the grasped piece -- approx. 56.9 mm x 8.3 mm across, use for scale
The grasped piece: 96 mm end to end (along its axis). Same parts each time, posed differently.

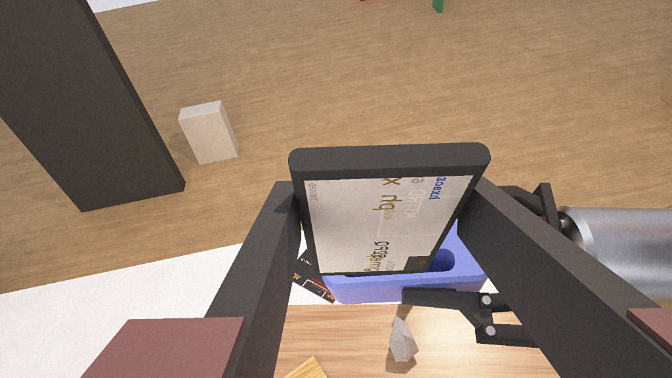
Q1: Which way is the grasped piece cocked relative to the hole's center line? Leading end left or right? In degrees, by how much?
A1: 8° left
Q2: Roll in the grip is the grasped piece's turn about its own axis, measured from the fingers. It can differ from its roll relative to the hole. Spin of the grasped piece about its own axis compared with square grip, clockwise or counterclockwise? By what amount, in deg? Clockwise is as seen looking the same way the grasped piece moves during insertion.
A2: 1° counterclockwise
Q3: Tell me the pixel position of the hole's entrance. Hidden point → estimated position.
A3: (396, 263)

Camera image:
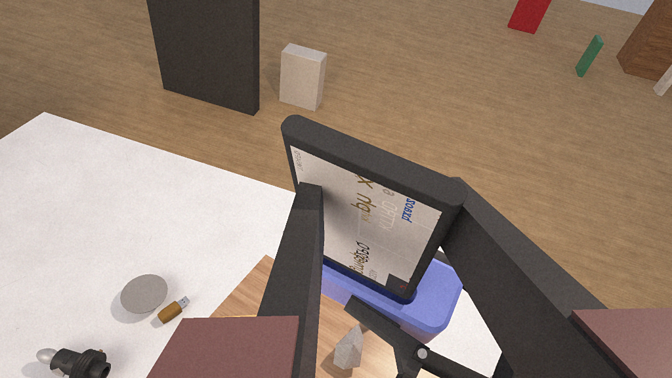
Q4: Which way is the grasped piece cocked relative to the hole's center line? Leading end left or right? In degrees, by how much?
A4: 0°
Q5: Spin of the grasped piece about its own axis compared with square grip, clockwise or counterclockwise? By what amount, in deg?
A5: 29° clockwise
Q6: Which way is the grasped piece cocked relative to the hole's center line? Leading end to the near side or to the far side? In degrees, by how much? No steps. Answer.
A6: 0°
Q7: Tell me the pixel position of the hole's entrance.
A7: (358, 268)

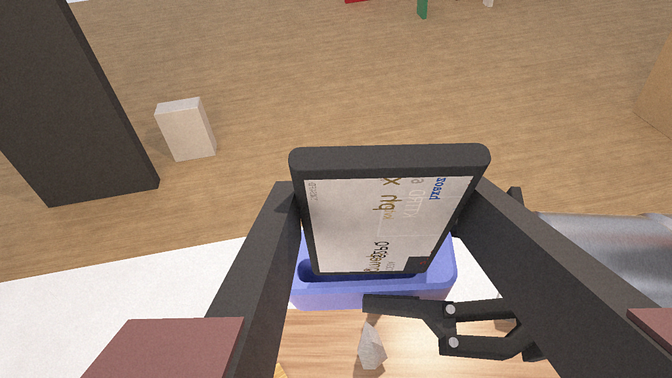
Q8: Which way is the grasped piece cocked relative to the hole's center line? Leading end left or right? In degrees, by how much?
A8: 5° left
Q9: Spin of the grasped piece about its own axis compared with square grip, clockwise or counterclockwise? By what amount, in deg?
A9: 0°
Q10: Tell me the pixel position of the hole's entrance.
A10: (357, 268)

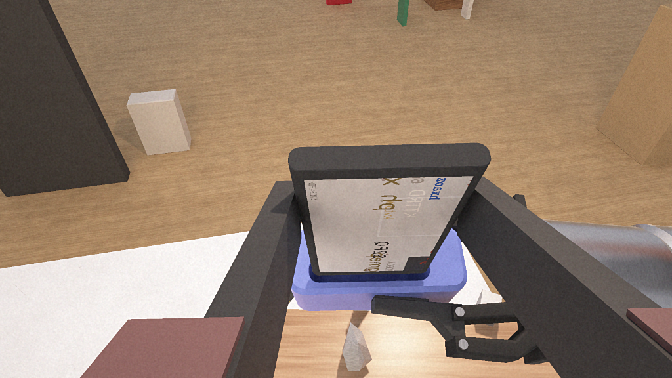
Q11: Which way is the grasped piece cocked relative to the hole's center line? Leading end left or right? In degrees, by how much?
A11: 0°
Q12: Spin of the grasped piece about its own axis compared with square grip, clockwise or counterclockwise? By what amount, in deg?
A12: 0°
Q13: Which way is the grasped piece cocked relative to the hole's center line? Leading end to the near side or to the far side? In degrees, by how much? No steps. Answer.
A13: 0°
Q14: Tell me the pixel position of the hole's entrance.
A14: (369, 269)

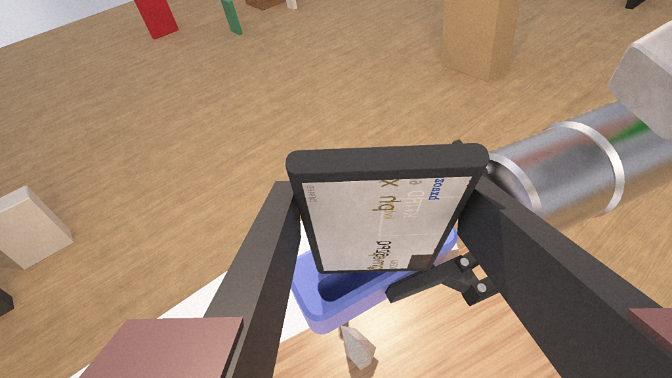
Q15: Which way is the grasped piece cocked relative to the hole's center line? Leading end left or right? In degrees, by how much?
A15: 2° right
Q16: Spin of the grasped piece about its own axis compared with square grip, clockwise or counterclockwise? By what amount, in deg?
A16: 0°
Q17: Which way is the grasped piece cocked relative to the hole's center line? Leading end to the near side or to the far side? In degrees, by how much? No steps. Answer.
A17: 2° to the far side
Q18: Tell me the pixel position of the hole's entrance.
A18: (373, 264)

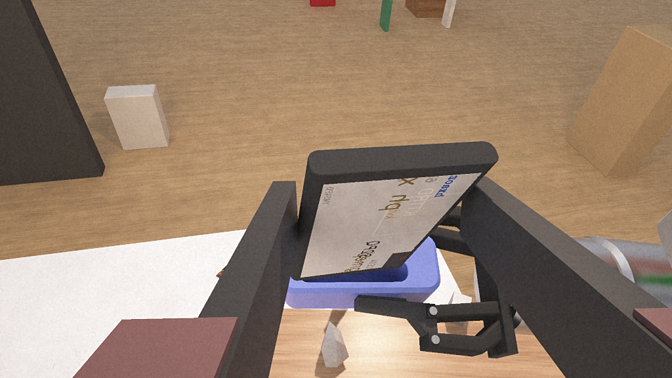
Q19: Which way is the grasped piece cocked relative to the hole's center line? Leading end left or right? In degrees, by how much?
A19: 6° left
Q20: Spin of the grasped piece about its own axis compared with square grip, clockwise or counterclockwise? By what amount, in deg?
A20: 9° counterclockwise
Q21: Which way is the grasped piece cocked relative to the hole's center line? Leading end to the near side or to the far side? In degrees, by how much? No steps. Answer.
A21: 2° to the near side
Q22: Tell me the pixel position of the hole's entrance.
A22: (353, 271)

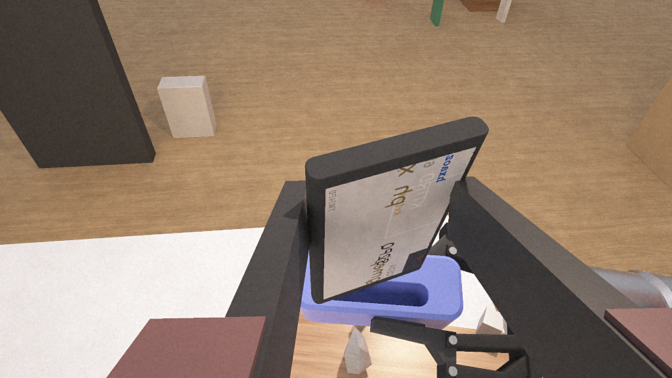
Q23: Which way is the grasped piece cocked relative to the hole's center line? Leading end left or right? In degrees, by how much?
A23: 3° left
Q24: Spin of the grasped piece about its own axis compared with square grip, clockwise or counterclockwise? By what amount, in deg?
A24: 19° counterclockwise
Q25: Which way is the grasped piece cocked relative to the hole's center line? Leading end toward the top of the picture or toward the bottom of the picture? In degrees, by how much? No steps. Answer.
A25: 7° down
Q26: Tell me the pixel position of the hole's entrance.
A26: (371, 291)

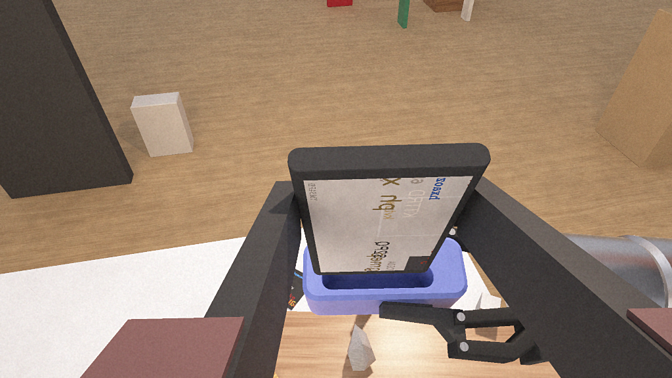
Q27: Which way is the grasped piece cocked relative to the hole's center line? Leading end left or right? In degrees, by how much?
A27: 0°
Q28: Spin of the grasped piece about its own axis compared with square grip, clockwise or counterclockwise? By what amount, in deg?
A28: 0°
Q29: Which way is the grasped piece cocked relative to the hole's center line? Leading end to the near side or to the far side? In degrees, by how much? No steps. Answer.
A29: 0°
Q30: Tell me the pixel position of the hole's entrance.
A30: (377, 277)
